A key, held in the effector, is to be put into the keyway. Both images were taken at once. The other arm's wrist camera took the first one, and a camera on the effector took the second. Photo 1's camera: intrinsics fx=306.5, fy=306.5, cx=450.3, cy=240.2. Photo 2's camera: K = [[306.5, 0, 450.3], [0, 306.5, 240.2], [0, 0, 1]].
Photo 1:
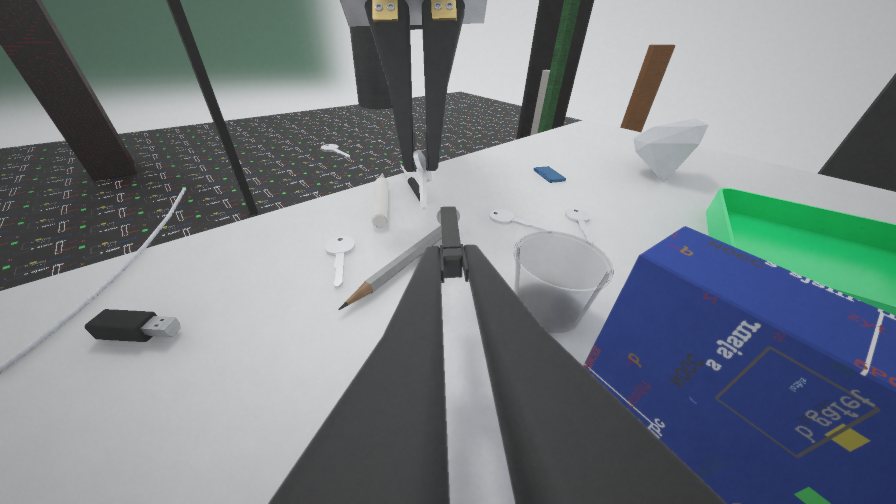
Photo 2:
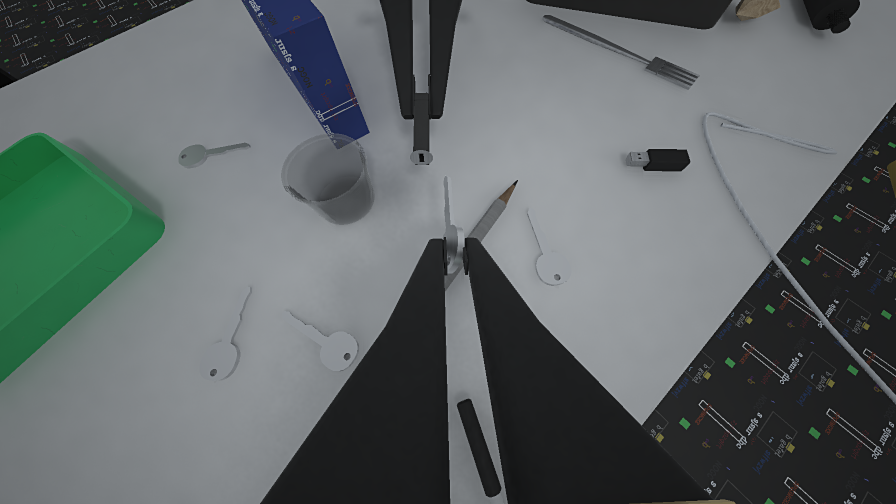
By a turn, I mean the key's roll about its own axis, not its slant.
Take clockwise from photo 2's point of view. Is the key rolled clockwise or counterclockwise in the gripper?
clockwise
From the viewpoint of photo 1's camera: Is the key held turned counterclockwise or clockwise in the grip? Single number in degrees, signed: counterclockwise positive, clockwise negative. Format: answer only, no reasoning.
23.1
